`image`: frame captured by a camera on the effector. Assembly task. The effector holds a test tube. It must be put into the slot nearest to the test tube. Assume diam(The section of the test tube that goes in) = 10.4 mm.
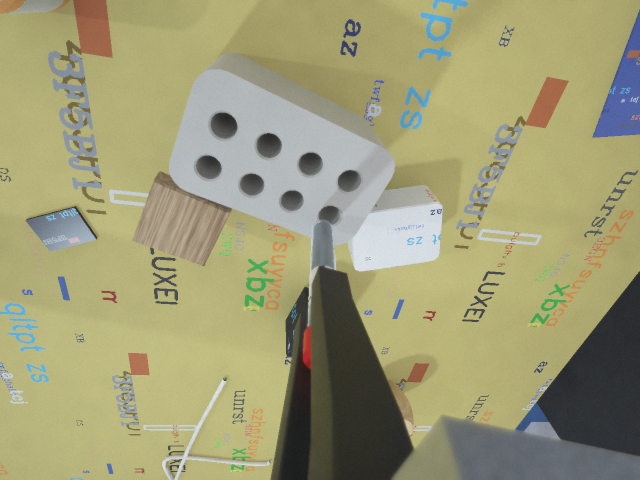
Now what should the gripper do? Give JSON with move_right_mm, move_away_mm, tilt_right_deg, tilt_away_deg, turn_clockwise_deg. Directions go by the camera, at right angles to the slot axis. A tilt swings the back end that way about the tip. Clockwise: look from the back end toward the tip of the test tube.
{"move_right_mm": 4.7, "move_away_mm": -0.9, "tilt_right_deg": 5, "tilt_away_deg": 4, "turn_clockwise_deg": 0}
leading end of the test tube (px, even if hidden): x=322, y=228
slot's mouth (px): x=329, y=216
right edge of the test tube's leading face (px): x=332, y=226
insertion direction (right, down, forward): [-0.10, -0.54, 0.83]
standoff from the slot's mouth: 7.9 mm
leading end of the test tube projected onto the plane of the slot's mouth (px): x=320, y=220
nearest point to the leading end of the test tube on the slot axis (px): x=331, y=224
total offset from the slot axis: 4.8 mm
